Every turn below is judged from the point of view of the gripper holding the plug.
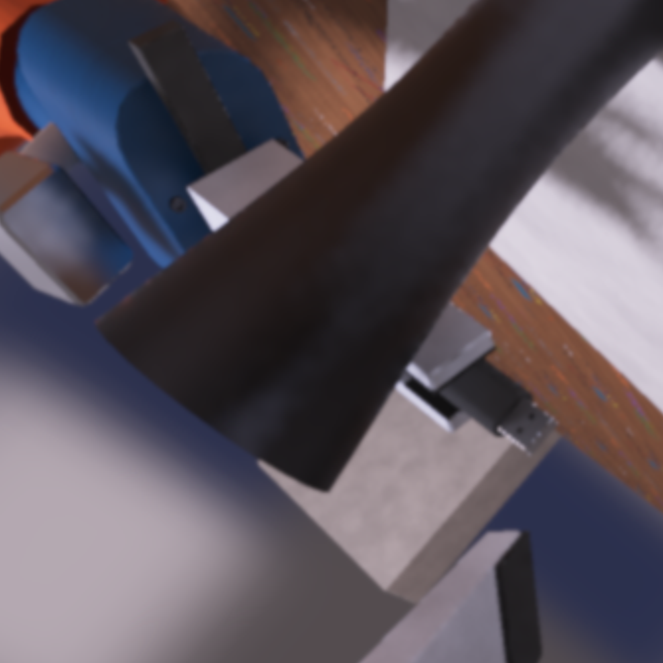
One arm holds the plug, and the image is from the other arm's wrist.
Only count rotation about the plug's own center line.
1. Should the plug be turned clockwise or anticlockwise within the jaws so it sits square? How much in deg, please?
Anticlockwise, 17.9°
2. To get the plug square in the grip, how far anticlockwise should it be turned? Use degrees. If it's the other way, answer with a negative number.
17.9
